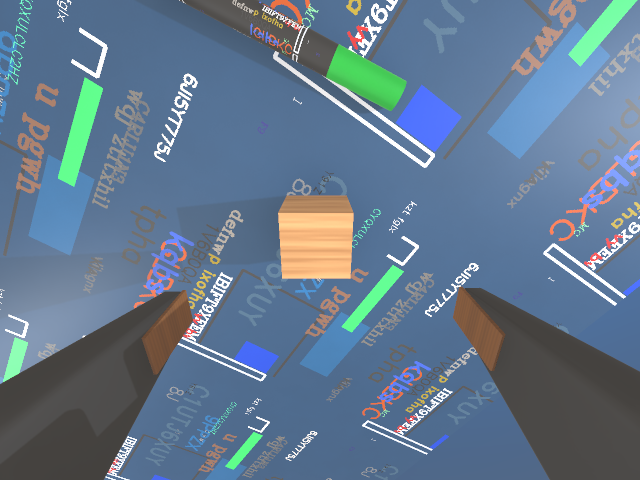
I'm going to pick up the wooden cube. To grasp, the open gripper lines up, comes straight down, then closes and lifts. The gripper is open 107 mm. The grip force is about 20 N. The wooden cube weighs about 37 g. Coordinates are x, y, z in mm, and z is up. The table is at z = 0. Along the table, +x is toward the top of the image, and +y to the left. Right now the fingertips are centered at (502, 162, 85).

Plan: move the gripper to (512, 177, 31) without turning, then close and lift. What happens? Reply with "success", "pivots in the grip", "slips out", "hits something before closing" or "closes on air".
success
